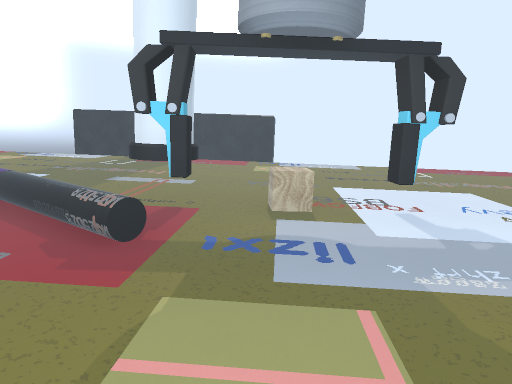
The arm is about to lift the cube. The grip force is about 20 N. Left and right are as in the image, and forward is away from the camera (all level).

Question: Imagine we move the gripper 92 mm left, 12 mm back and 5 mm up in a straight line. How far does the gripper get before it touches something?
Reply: About 45 mm
